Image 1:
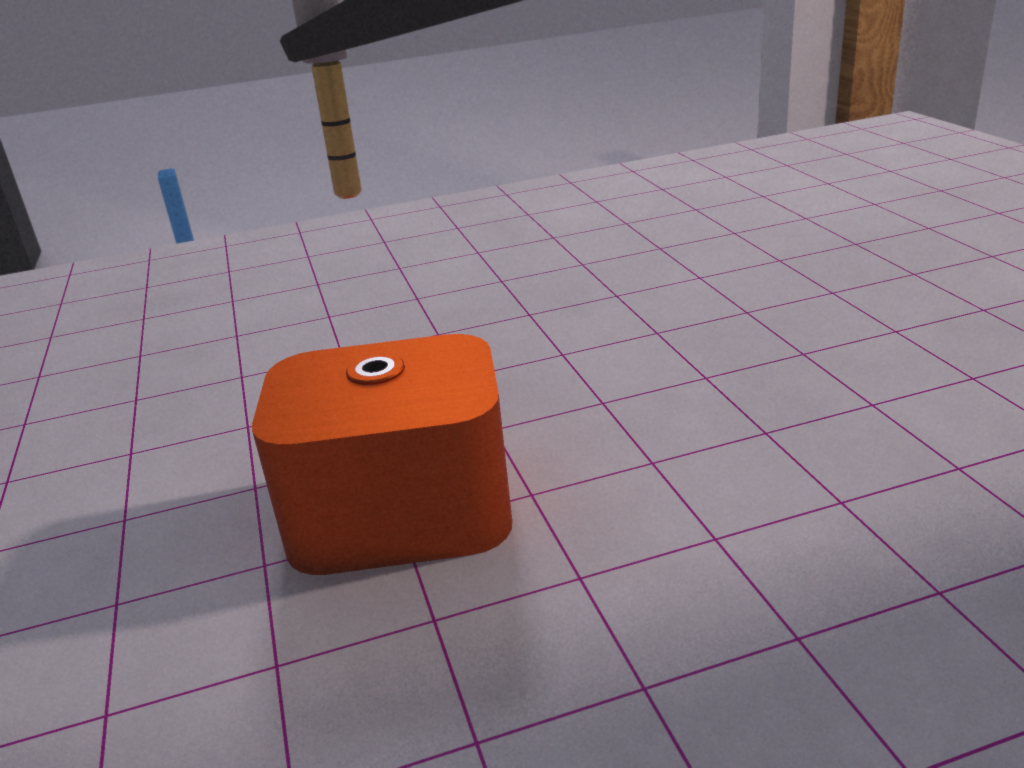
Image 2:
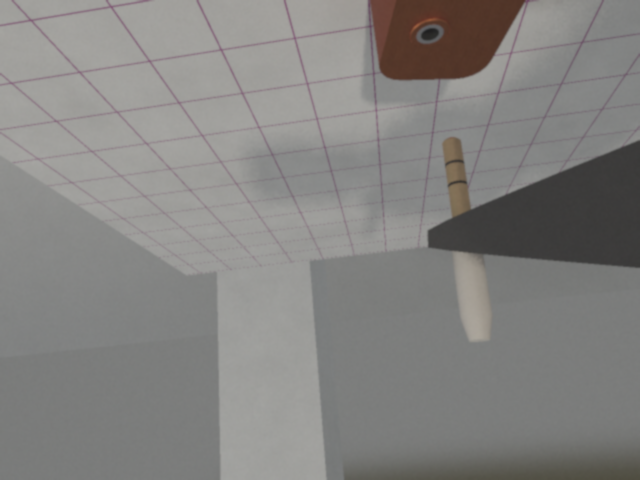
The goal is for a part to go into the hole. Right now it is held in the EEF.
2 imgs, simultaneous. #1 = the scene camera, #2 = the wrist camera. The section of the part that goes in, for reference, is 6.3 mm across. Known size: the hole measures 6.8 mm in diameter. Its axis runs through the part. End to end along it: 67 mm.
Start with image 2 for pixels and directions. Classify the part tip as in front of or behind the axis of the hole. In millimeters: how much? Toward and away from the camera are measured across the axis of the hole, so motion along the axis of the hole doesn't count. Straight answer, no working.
In front, 1 mm
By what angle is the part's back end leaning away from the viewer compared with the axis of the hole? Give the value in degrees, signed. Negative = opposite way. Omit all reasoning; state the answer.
-1
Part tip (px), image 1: (348, 196)
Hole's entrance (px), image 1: (374, 366)
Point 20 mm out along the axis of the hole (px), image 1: (361, 294)
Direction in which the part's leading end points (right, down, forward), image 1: [0.08, 0.88, 0.46]
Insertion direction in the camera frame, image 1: [0.09, 0.86, 0.49]
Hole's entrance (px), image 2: (429, 34)
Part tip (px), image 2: (451, 140)
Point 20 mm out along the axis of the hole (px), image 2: (438, 80)
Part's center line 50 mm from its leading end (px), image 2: (471, 283)
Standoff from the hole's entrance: 45 mm
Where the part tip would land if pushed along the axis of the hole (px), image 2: (431, 32)
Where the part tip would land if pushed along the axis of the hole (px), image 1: (379, 366)
